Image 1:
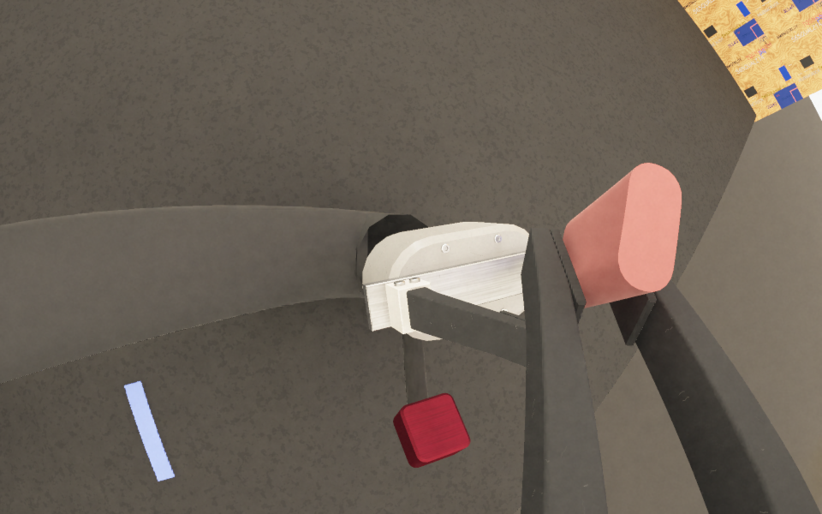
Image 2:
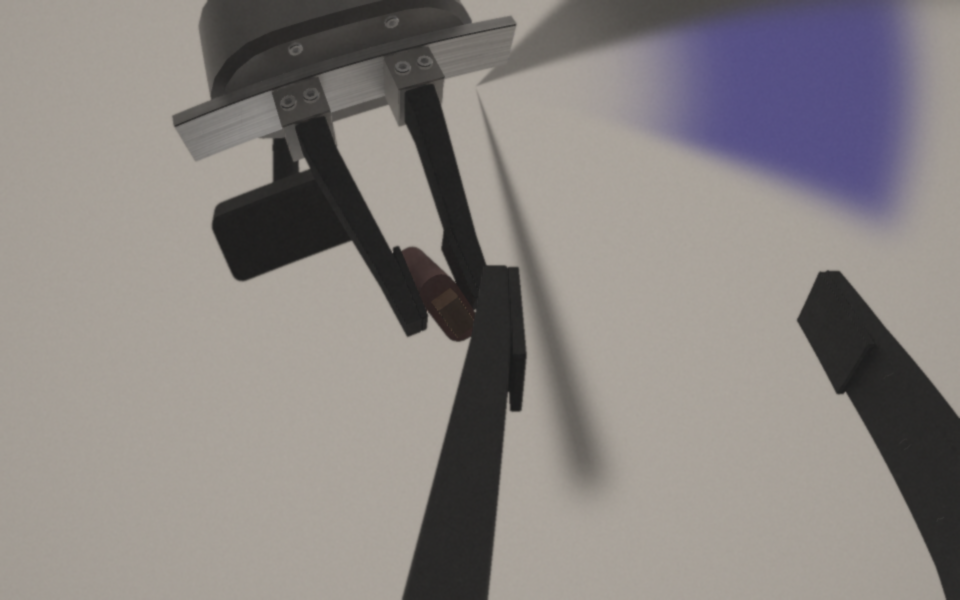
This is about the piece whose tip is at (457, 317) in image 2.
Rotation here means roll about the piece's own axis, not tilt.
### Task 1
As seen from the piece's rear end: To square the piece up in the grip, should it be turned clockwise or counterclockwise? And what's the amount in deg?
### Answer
16° counterclockwise
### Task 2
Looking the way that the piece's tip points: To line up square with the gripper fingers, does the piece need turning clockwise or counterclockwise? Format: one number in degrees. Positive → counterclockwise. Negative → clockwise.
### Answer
16
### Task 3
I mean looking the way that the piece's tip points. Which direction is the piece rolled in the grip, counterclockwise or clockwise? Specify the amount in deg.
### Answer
16° clockwise
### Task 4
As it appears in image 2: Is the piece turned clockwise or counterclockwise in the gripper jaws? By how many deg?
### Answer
16° counterclockwise
